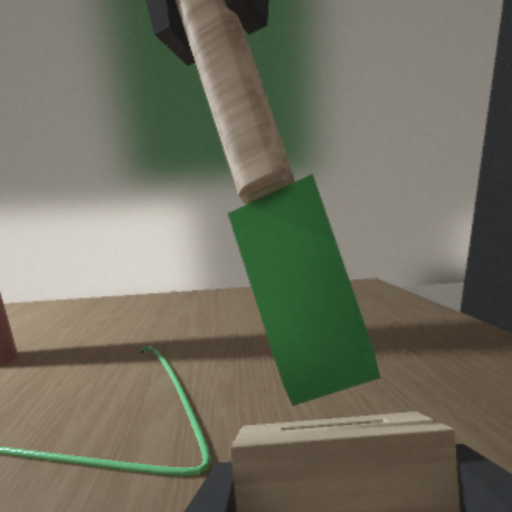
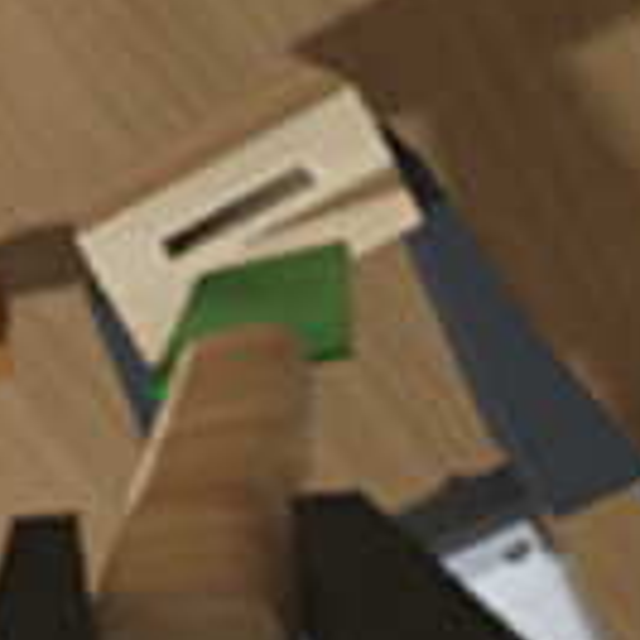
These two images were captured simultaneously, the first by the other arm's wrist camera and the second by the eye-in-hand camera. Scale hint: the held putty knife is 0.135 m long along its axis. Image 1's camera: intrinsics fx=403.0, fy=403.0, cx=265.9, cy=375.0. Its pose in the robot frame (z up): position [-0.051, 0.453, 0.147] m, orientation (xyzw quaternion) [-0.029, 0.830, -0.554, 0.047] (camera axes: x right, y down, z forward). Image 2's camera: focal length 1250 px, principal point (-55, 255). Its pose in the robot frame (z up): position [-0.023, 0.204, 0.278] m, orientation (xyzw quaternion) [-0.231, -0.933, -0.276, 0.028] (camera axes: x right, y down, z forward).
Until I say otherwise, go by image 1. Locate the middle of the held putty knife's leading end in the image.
(335, 392)
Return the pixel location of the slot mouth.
(333, 424)
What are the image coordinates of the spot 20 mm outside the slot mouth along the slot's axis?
(327, 358)
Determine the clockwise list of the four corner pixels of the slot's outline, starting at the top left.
(282, 427), (383, 418), (387, 421), (282, 430)
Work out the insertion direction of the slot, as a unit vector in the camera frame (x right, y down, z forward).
[0.09, 0.99, 0.06]
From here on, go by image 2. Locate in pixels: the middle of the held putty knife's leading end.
(272, 256)
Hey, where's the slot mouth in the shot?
(240, 211)
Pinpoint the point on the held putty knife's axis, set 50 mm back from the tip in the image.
(254, 345)
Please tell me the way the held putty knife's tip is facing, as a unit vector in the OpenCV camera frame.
[0.29, -0.25, 0.92]
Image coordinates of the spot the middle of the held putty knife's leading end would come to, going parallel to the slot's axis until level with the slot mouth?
(260, 241)
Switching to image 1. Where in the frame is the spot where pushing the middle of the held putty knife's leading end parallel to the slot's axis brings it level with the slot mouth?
(338, 428)
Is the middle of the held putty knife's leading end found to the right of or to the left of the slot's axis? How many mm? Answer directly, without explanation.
right, 1 mm
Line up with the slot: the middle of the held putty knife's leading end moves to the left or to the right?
left
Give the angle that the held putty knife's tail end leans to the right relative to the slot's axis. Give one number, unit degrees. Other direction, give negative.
-14
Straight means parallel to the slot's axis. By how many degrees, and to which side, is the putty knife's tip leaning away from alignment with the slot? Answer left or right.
14 degrees, right
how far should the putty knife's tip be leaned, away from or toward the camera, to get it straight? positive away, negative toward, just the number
+7°
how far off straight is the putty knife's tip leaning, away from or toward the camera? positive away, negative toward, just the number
-7°
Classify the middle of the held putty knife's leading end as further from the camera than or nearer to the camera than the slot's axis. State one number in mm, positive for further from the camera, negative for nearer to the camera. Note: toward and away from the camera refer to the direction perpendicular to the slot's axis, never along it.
-7
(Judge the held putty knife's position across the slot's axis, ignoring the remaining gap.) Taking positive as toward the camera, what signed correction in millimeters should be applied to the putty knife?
-7 mm
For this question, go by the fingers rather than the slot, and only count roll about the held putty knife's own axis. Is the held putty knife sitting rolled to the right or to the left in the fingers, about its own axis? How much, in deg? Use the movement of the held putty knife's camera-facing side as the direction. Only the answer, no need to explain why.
right, 12°
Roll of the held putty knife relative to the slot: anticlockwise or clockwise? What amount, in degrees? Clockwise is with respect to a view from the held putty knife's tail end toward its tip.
clockwise, 12°
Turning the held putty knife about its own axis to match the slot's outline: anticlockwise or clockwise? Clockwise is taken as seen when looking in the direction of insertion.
anticlockwise
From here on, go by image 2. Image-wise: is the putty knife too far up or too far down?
Too far down
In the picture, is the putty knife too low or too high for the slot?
It's too low in the picture.
